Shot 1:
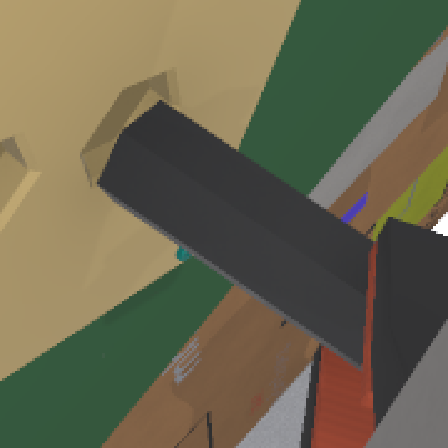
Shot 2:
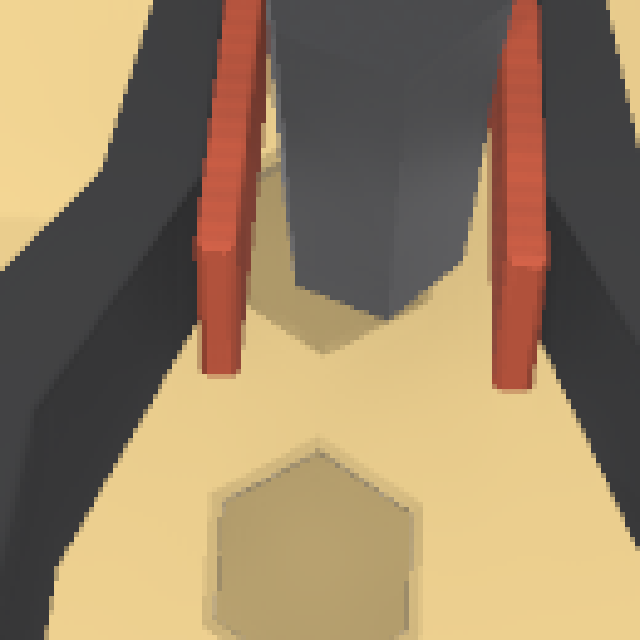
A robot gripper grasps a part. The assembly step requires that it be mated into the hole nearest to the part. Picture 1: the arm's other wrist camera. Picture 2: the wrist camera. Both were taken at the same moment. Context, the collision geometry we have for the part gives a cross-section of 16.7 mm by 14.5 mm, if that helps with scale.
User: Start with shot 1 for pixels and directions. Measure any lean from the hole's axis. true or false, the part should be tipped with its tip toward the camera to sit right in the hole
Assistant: false
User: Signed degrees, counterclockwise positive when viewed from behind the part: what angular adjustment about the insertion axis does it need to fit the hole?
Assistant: -11
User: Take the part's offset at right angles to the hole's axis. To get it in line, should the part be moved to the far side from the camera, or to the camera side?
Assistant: To the camera side, 3.1 mm.
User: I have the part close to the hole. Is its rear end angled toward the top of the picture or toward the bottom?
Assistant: Top
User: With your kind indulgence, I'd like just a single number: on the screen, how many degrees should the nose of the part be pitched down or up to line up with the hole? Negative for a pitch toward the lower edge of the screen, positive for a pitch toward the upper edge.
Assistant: +5°
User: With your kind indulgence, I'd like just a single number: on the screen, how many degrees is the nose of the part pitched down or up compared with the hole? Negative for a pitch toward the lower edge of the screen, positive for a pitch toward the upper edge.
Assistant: -5°
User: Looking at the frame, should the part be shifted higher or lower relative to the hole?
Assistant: Higher
